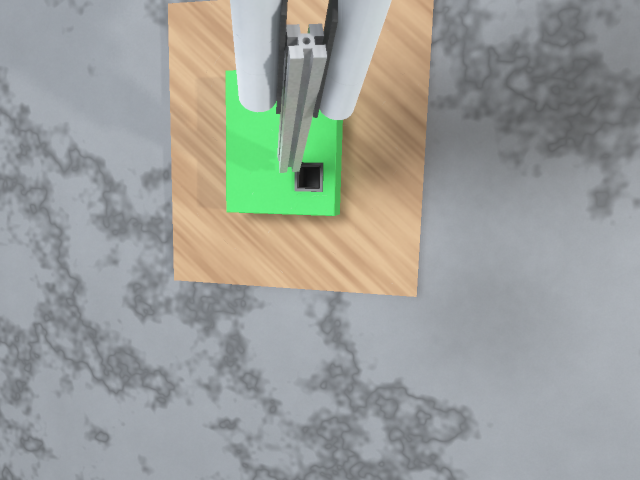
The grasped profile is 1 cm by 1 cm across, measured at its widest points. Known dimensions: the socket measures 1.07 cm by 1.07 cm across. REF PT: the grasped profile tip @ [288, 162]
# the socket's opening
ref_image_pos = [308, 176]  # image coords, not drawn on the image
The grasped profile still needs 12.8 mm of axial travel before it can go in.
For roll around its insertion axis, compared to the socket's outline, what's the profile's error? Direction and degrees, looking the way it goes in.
Counterclockwise 9.6°
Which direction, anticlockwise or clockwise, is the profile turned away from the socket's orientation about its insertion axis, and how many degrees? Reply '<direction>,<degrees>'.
anticlockwise,9.6
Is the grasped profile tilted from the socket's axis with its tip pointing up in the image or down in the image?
down
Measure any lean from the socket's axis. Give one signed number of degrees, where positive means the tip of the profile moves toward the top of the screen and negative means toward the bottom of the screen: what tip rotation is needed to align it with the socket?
15.3
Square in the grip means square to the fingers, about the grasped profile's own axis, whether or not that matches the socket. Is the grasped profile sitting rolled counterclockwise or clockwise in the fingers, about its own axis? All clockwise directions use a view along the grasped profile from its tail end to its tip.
counterclockwise
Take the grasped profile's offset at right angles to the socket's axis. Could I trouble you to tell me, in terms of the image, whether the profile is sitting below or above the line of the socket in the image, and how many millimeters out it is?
Above, 6.5 mm
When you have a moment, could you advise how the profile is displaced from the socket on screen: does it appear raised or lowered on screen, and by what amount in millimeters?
Raised, 6.5 mm
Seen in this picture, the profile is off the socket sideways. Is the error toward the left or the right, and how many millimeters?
Toward the left, 7.6 mm
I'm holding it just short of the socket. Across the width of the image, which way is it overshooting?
To the left.
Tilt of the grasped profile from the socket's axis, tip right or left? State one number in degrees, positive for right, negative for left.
-17.7
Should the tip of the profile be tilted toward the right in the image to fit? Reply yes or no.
yes
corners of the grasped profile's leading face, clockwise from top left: [277, 154], [296, 152], [299, 171], [279, 173]
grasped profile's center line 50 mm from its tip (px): [295, 115]
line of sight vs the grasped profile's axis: 20.6°
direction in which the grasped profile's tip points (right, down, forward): [-0.14, 0.15, 0.98]
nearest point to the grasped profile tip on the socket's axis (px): [303, 175]
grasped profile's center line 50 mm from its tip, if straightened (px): [253, 151]
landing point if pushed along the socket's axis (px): [294, 164]
